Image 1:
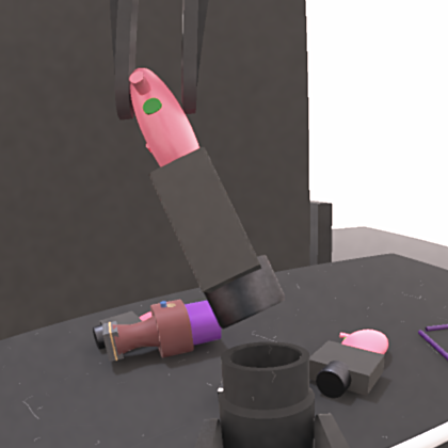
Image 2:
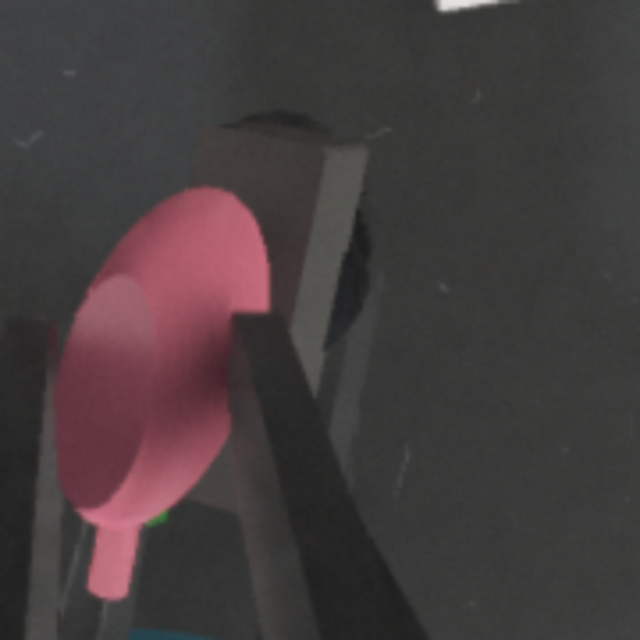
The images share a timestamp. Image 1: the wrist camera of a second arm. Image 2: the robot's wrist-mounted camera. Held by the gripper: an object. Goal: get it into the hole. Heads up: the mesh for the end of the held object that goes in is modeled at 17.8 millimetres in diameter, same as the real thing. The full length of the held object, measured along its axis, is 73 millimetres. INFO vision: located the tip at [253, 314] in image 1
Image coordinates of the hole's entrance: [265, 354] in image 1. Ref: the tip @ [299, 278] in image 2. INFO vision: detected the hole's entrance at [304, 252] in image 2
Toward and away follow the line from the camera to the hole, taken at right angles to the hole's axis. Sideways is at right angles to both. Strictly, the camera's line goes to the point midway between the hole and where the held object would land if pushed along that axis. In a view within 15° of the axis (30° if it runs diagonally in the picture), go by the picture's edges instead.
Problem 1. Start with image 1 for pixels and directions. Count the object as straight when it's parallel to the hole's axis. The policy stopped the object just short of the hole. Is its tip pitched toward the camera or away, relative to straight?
Its tip is pitched toward the camera.
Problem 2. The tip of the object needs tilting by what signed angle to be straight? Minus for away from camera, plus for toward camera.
-11°
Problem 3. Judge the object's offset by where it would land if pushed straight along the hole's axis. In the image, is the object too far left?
Yes
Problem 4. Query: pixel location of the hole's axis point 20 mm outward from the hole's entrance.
[262, 276]
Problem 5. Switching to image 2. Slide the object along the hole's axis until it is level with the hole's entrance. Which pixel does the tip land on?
[287, 249]
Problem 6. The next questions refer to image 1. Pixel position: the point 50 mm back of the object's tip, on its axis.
[174, 144]
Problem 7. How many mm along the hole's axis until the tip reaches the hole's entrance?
10.6 mm
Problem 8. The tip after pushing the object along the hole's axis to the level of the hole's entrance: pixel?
[255, 355]
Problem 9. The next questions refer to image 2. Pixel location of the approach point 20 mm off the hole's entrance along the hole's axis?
[331, 310]
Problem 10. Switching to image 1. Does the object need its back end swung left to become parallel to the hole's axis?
no
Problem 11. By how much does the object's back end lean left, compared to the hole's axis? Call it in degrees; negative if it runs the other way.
+23
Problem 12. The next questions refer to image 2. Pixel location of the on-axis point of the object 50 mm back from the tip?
[189, 344]
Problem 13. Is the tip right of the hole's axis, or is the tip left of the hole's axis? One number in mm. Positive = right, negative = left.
-2.0
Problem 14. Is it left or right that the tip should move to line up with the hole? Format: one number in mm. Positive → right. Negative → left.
+2.0
